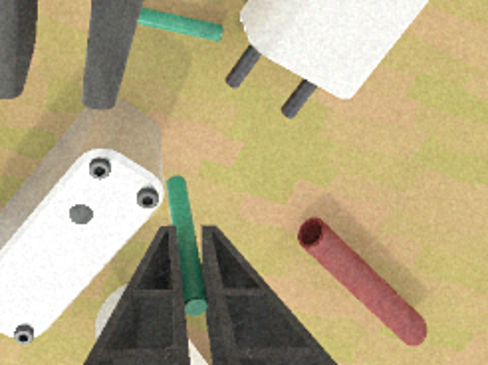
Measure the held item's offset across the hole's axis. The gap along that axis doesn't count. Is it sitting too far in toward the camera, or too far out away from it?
Too far in toward the camera
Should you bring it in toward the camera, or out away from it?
Out away from it
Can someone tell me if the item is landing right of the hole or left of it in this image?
It's landing right of it.
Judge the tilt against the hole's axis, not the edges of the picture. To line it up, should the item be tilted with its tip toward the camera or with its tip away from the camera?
Tilt it 3° with its tip away from the camera.
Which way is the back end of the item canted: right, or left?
It's canted right.
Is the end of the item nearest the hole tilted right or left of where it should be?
left
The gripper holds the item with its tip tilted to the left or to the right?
The tip is tilted to the left.
